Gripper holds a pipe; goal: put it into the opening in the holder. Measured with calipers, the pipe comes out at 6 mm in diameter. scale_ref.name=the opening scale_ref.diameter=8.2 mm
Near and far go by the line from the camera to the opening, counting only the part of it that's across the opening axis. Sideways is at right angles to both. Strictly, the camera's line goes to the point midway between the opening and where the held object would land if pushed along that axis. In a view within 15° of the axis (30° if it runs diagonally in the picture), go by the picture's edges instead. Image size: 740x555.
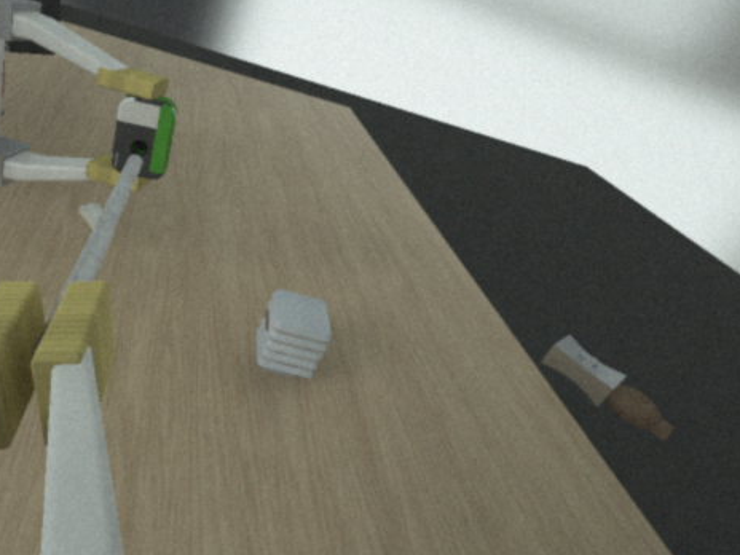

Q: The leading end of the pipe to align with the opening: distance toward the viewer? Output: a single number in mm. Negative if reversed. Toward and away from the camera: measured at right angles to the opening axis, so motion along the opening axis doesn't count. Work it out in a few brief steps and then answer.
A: Tip at (135, 161), opening at (139, 149)
Gap along the axis ≈ 26.0 mm
Pushed straight in, it lands at (142, 144)
Its miss has a component of 5.9 px toward the viewer
Scale that way ≈ 2.07 px/mm
Offset = 5.9 / 2.07 = 2.9 mm
Answer: -2.9
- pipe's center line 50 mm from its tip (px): (113, 208)
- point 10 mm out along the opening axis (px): (136, 155)
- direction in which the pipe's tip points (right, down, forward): [-0.07, -0.42, 0.91]
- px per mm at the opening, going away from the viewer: 2.1
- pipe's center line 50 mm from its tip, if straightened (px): (114, 207)
